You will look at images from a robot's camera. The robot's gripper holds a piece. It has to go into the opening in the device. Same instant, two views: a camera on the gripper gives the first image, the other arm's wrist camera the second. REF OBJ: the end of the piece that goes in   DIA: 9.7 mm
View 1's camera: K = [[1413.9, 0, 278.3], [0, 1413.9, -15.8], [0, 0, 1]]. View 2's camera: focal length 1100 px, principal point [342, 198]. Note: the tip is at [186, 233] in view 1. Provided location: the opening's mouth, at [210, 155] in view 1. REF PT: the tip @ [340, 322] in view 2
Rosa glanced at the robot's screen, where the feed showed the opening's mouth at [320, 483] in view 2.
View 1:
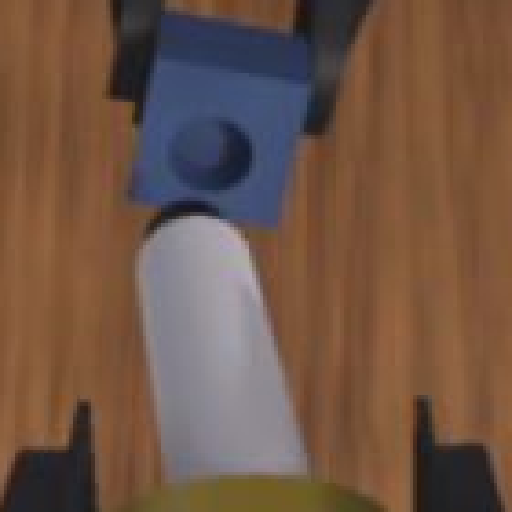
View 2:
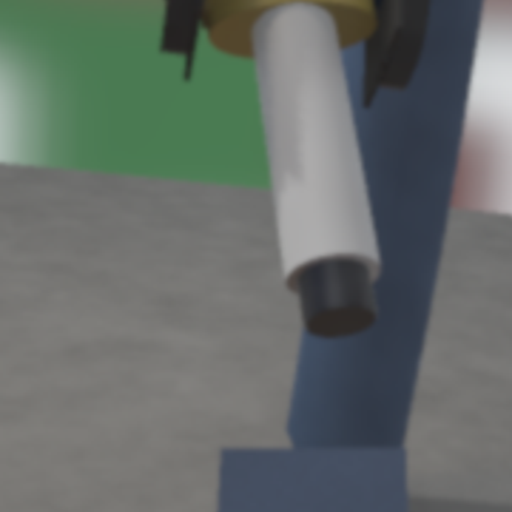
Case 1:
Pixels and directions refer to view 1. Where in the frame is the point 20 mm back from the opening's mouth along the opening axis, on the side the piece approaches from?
[206, 236]
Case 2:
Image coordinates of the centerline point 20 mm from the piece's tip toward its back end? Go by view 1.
[208, 336]
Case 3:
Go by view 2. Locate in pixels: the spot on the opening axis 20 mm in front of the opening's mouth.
[322, 330]
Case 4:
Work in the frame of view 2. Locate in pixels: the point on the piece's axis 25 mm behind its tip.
[314, 161]
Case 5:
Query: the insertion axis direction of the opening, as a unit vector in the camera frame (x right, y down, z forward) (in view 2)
[0.00, 0.84, -0.54]
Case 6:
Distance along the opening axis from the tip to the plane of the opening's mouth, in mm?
20.9 mm
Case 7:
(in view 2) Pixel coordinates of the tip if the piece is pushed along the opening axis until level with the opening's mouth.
[340, 482]
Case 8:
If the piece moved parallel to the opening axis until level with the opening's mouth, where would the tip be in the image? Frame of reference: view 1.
[193, 148]
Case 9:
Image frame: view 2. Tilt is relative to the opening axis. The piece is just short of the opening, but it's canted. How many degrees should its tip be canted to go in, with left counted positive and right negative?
+9°
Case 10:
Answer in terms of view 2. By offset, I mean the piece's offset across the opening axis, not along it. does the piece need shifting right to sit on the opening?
no
